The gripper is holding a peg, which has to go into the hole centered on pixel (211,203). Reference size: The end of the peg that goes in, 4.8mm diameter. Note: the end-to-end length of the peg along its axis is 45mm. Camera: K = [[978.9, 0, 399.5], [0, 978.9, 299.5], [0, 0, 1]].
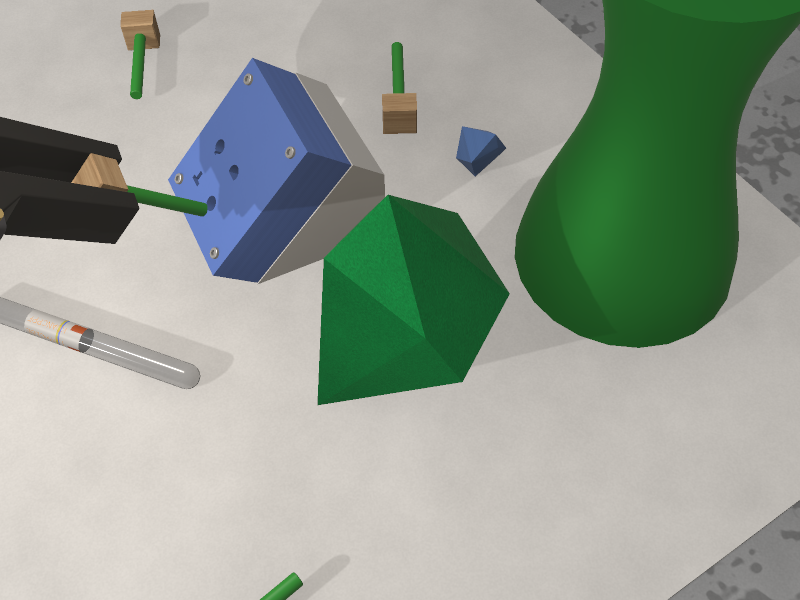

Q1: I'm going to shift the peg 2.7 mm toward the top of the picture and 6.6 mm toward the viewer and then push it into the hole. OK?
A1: No. That move goes the wrong way. Shift the peg 2.7 mm toward the top of the picture and 6.6 mm away from the viewer. Then guide it straight in.
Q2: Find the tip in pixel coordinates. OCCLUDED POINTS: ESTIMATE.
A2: [203, 209]
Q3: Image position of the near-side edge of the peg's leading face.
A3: [207, 210]
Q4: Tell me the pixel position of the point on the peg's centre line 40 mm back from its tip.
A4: [98, 186]
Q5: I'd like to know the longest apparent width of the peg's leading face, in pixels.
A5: 14 px
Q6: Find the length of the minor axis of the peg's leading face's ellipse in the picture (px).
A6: 8 px
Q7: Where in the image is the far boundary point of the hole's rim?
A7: [206, 202]
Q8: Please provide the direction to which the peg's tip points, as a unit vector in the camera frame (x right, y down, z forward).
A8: [0.67, 0.11, 0.74]
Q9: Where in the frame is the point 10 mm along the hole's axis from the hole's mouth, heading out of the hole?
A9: [187, 197]
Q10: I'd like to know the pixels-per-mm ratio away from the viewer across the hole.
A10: 1.7
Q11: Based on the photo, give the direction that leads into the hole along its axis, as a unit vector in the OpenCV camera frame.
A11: [0.67, 0.11, 0.74]
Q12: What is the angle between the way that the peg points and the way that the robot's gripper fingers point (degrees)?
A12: 3°
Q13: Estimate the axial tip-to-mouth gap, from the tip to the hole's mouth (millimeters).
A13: 7.1 mm
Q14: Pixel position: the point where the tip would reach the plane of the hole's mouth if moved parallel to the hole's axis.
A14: [220, 213]
